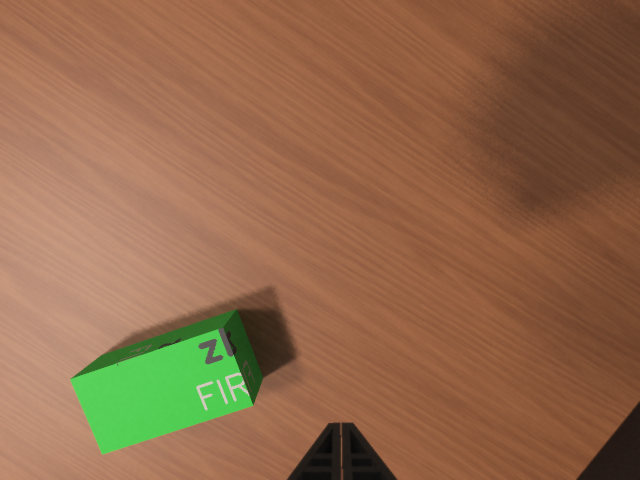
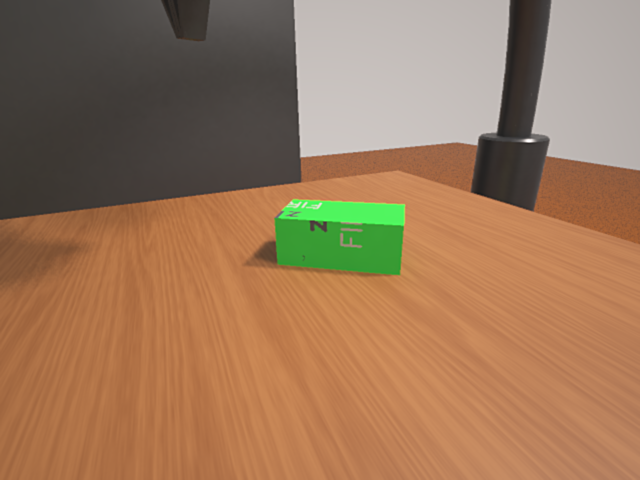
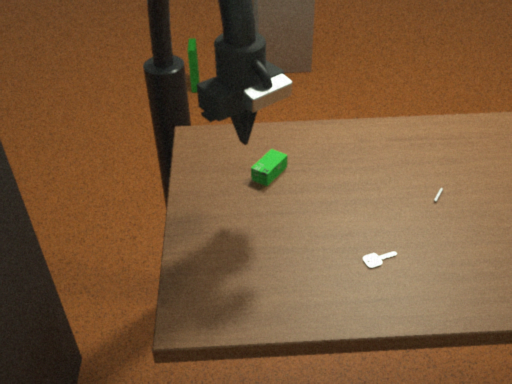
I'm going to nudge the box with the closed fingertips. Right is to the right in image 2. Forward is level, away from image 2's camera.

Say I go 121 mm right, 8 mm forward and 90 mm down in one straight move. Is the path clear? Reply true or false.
true
